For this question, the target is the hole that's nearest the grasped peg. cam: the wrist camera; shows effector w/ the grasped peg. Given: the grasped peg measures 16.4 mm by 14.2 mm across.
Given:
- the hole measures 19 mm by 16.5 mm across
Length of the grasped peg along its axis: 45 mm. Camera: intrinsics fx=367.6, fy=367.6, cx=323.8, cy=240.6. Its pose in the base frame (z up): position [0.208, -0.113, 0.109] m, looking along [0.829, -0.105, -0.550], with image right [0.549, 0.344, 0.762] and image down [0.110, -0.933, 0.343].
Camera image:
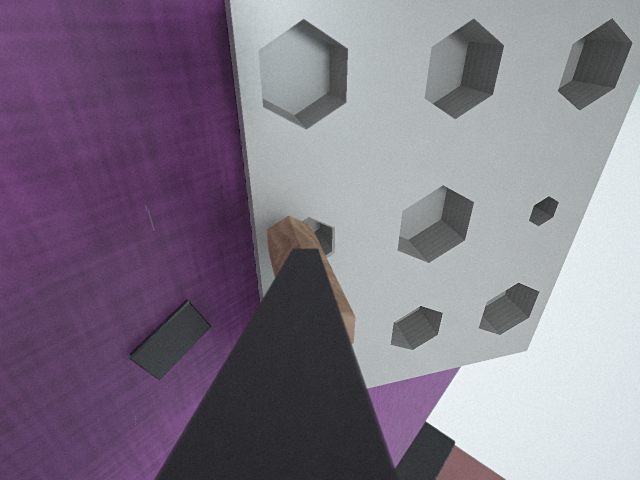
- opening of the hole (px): (309, 244)
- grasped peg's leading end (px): (289, 238)
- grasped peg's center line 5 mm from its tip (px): (292, 246)
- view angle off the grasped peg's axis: 31.5°
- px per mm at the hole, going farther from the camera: 2.5
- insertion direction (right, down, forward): [-0.26, -0.51, 0.82]
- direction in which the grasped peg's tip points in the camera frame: [-0.26, -0.50, 0.83]
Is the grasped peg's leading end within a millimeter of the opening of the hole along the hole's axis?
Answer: yes
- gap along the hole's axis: 0.3 mm
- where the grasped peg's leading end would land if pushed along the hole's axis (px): (289, 237)
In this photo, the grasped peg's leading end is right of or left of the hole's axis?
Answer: left
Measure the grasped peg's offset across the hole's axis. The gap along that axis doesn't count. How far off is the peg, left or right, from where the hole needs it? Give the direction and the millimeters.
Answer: 5.3 mm left
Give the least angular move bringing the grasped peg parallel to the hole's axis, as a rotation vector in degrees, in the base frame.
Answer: [1, 0, 0]
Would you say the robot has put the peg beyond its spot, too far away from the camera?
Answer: No
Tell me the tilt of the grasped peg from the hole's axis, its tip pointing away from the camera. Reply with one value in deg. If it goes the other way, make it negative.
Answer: 0.7
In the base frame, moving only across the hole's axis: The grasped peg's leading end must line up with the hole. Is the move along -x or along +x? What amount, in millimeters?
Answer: +x, 6.5 mm
